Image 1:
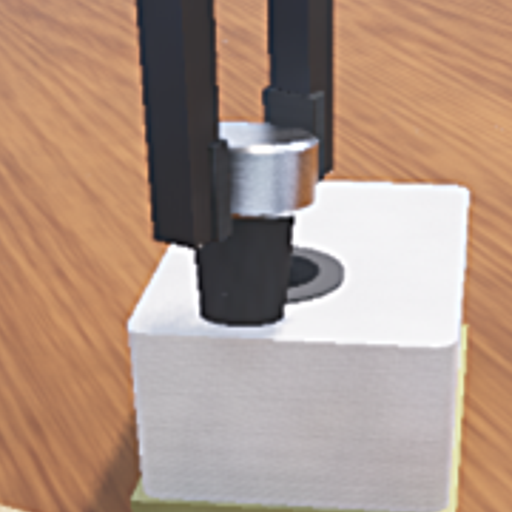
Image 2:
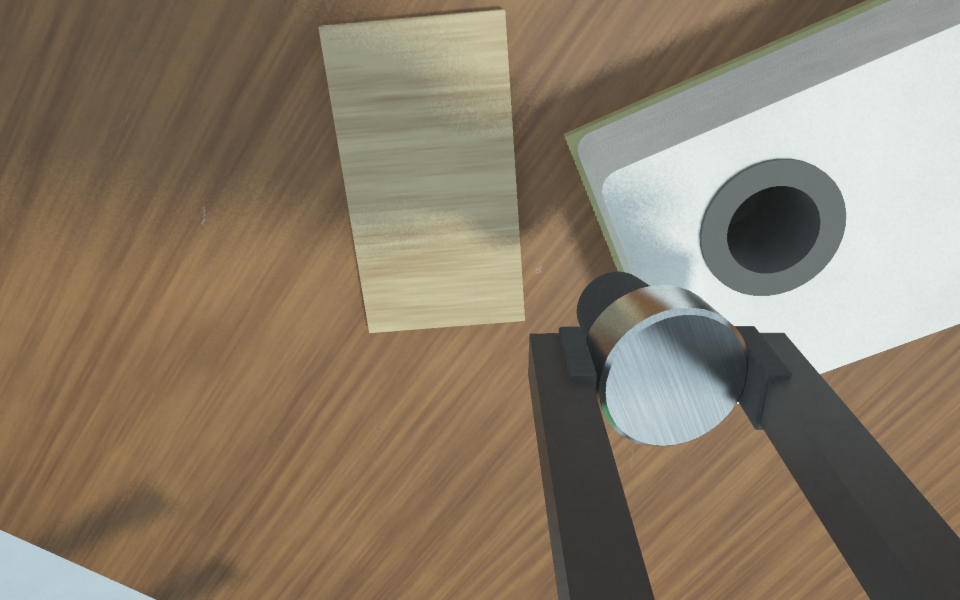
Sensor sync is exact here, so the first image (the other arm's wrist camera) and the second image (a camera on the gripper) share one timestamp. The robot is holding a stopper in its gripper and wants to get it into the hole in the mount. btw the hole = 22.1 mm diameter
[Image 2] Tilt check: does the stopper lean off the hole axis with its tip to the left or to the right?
left
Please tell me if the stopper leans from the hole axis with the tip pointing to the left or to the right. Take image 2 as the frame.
left
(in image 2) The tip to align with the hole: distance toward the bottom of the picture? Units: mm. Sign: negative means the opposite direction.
-16.5
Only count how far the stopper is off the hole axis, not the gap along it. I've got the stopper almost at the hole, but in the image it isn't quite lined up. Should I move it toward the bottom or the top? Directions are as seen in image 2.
top
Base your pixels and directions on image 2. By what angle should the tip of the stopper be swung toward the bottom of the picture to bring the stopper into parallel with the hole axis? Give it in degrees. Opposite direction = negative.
-2
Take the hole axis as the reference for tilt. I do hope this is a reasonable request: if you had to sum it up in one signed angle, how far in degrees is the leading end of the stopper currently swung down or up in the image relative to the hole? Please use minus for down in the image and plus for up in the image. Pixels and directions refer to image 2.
-2°
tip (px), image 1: (242, 315)
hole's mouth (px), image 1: (274, 270)
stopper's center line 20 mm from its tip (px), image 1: (242, 221)
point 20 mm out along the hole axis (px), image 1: (271, 190)
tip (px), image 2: (613, 307)
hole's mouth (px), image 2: (773, 230)
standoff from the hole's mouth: 7.6 mm
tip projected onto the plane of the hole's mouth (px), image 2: (608, 294)
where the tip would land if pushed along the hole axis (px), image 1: (243, 347)
